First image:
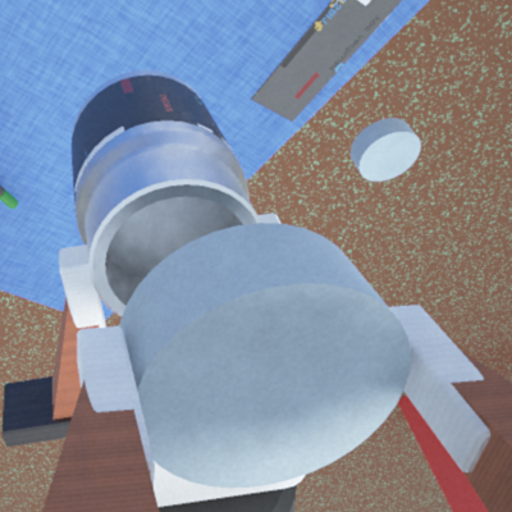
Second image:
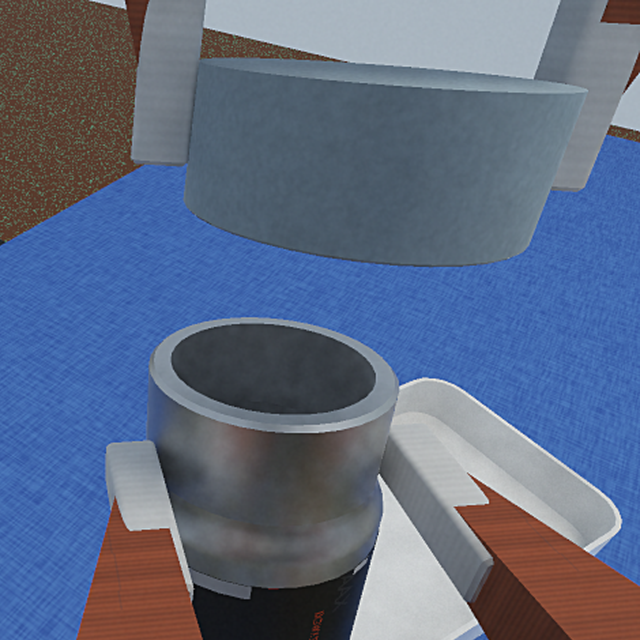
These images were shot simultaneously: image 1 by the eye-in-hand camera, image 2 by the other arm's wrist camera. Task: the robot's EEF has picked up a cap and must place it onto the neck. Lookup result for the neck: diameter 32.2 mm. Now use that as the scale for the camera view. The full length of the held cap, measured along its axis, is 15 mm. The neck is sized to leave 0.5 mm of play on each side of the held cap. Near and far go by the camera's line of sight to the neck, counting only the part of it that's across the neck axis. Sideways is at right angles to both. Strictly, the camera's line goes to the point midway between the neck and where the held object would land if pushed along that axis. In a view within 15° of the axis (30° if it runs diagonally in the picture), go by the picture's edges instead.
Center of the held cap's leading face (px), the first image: (238, 329)
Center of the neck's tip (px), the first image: (177, 262)
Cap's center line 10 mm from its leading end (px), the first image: (260, 373)
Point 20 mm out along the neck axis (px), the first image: (199, 332)
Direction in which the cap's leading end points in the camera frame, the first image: [-0.11, -0.57, 0.81]
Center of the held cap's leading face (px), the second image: (345, 213)
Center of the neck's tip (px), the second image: (270, 363)
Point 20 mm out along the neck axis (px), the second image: (291, 211)
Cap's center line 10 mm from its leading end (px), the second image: (366, 122)
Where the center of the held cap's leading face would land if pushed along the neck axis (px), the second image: (318, 363)
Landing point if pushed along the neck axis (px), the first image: (212, 260)
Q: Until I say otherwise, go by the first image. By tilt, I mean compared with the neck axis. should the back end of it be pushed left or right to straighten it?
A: left
